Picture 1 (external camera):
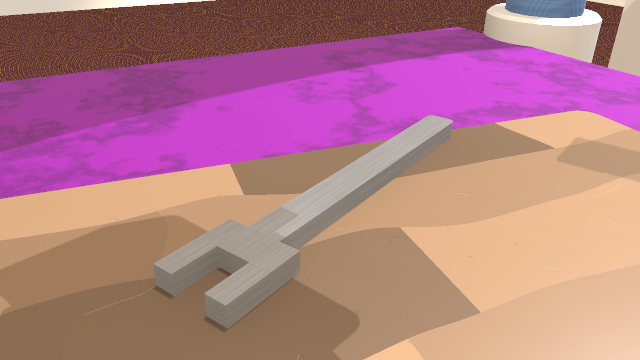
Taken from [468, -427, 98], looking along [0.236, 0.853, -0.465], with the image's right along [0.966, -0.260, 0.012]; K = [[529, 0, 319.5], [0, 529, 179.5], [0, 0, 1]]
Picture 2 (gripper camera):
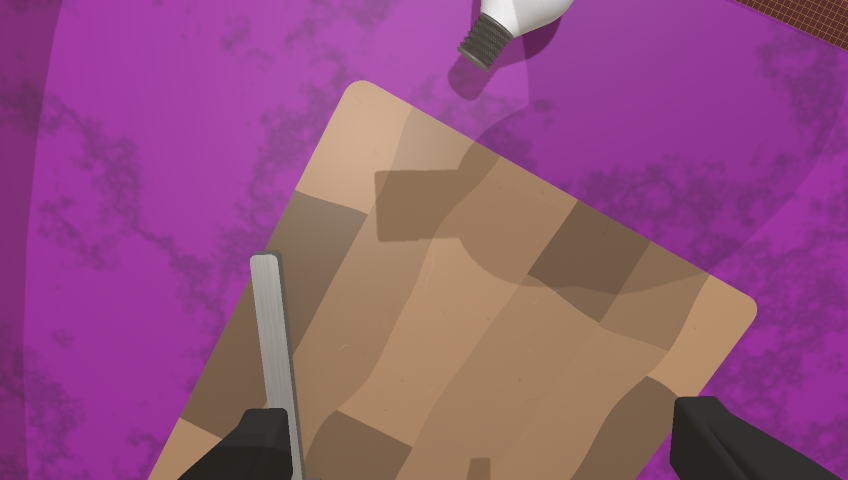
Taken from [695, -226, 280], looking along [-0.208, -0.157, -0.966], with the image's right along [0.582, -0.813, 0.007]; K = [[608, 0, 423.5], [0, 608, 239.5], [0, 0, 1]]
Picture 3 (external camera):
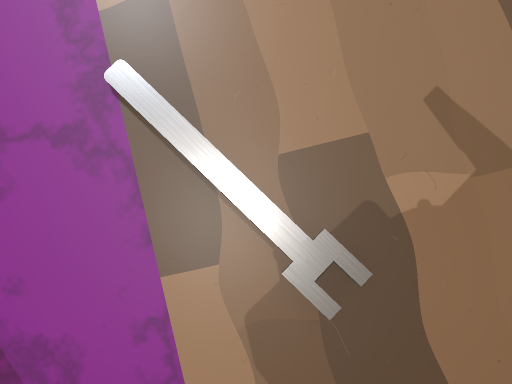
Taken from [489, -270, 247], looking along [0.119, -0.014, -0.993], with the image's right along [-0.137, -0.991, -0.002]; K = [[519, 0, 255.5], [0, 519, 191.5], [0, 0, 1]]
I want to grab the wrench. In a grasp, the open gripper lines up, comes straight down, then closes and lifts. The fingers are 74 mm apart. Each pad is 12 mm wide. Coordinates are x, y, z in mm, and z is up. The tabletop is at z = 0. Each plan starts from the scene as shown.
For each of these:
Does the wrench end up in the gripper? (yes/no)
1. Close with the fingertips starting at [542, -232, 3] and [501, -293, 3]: no
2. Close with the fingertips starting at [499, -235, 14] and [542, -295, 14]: no
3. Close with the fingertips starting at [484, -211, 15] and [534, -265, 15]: no
